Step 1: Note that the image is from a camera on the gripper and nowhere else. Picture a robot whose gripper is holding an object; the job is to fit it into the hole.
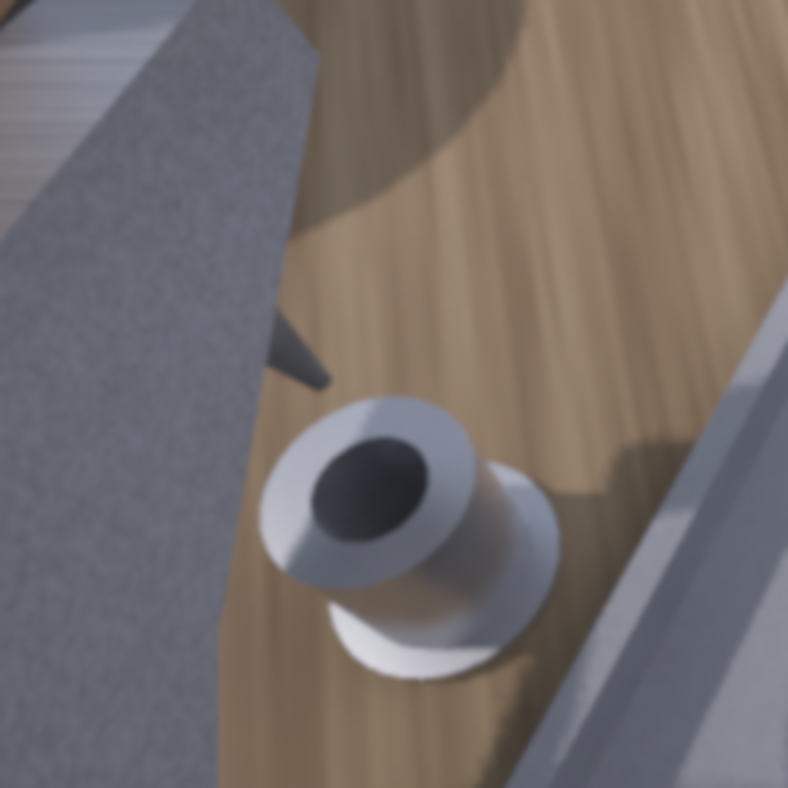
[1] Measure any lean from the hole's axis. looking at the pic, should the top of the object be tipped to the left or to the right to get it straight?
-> right
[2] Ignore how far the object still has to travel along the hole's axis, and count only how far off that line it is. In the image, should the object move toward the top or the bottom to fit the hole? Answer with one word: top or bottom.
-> bottom
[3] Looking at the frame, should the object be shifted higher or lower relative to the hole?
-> Lower
